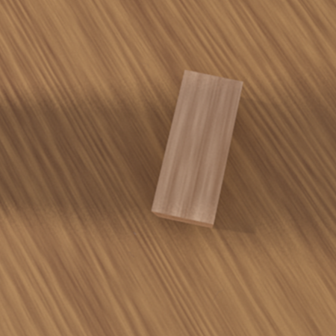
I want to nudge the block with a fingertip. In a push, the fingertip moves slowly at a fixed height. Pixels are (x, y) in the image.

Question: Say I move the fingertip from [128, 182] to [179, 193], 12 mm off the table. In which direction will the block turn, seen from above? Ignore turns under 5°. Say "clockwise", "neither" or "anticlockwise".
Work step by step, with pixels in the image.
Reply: In the image, it goes mostly right.
The center of mass is at [198, 151].
The push's line passes below the center of mass.
Pushing right, below the center of mass, turns it counterclockwise.
Answer: anticlockwise
